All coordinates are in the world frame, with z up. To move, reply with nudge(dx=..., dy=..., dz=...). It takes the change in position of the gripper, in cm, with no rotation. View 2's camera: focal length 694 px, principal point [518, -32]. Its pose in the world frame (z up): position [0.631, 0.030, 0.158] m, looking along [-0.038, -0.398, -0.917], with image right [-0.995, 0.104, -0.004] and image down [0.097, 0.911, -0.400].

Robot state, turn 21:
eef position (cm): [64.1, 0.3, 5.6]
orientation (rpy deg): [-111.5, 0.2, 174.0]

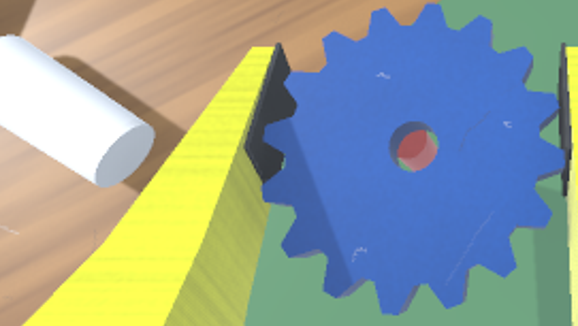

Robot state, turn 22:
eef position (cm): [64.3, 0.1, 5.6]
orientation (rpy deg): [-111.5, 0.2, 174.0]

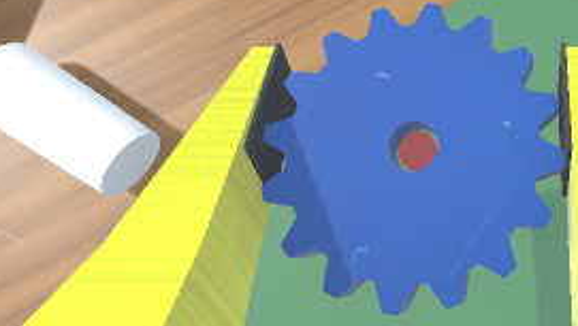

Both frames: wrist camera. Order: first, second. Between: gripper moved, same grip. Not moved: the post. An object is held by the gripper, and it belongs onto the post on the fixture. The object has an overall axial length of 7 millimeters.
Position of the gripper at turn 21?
[64.1, 0.3, 5.6]
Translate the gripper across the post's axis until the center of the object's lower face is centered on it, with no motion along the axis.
nudge(dx=0.1, dy=-0.1, dz=0.0)
